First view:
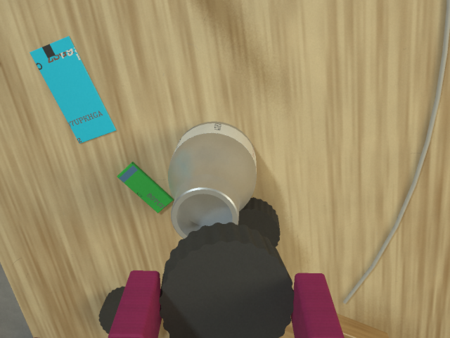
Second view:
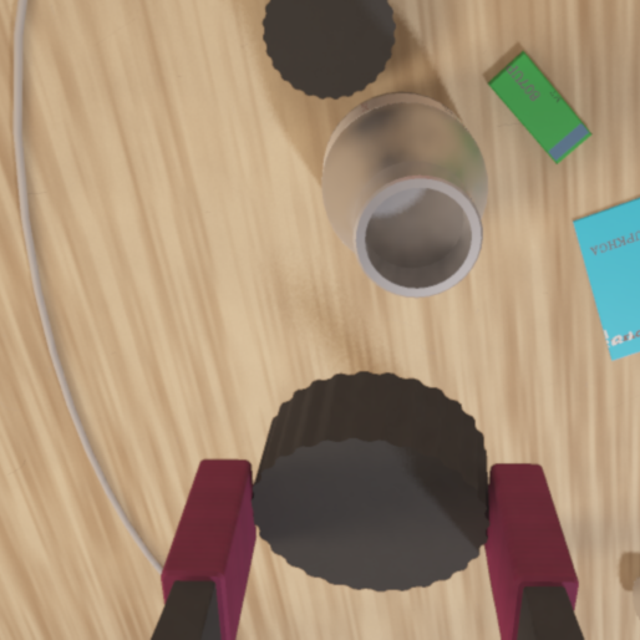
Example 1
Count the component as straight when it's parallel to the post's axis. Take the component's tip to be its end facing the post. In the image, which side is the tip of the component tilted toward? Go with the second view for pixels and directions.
Right
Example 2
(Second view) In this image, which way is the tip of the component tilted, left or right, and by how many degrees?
Right, 9.2 degrees
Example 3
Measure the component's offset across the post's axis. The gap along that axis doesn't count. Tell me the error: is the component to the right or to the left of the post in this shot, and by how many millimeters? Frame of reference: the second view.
To the left, 16.7 millimeters
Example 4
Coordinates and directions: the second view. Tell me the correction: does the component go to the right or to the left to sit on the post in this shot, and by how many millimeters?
To the right, 16.7 millimeters
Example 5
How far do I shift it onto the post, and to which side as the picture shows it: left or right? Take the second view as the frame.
16.7 mm to the right
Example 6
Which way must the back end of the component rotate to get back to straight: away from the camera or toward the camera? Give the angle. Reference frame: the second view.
Toward the camera, 11.0°
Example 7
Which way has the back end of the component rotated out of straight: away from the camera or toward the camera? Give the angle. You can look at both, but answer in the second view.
Away from the camera, 11.0°
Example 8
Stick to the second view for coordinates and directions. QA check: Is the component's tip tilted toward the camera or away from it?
The tip is tilted 11.0° toward the camera.
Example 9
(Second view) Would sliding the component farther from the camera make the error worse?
Yes
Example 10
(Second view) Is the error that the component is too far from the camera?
Yes
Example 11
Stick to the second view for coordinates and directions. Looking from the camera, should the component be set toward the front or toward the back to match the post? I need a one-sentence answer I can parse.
It should be set toward the front.
